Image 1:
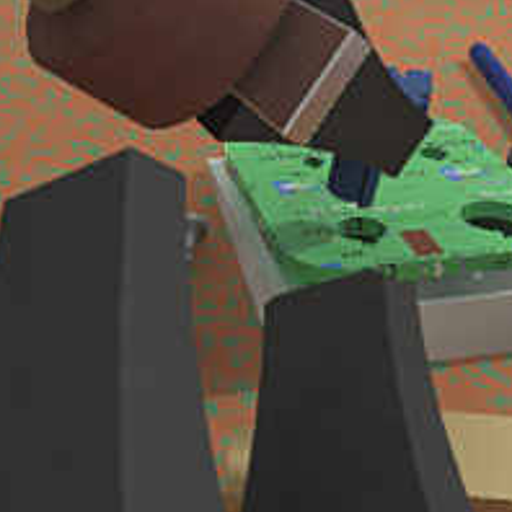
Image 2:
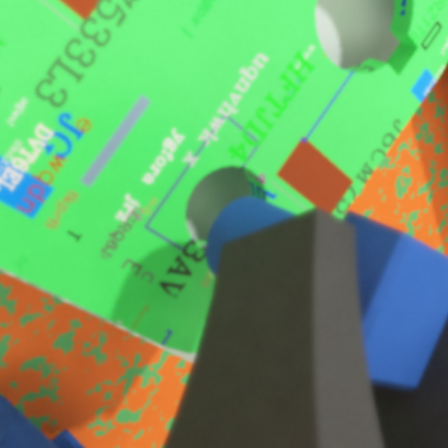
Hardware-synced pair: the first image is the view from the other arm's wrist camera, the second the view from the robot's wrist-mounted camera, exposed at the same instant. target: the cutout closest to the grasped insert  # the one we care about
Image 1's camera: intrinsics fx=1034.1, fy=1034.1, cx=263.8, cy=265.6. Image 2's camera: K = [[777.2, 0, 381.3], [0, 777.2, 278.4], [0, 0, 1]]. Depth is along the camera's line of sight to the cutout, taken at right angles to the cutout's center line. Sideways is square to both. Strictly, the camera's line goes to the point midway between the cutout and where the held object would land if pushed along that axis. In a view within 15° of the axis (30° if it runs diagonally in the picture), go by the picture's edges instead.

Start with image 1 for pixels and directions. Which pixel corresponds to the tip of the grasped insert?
(350, 189)

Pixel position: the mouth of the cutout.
(360, 228)

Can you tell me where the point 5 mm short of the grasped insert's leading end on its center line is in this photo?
(354, 174)

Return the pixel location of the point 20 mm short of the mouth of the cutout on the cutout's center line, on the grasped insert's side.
(365, 162)

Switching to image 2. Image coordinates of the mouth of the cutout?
(227, 210)

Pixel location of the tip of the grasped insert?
(241, 239)

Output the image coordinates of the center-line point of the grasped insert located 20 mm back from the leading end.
(338, 285)

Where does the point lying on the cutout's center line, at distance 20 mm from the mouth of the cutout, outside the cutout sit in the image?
(292, 252)

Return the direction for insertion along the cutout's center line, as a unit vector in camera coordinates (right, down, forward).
[-0.62, -0.37, 0.69]

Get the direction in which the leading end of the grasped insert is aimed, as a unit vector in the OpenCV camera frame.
[-0.78, -0.35, 0.53]

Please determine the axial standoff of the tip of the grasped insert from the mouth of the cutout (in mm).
11

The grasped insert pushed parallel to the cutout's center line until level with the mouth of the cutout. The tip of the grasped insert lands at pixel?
(207, 216)

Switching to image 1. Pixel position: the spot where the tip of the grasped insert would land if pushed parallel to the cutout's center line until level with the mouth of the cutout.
(348, 225)

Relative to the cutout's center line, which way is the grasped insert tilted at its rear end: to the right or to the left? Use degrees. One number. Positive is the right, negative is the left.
+10

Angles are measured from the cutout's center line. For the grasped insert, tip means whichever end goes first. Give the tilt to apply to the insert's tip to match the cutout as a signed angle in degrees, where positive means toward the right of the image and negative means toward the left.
+10°

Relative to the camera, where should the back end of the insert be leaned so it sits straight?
Away from the camera

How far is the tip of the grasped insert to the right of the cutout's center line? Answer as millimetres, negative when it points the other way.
-3

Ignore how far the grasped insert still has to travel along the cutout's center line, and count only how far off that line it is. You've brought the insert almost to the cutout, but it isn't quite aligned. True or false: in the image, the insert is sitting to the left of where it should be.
True

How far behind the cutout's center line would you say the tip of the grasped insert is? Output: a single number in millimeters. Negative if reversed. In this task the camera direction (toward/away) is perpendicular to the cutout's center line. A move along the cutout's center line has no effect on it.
+1

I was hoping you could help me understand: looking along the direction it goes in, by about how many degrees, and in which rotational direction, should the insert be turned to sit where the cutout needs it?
10° clockwise

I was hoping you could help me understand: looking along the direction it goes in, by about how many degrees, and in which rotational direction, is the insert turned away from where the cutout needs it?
10° counterclockwise
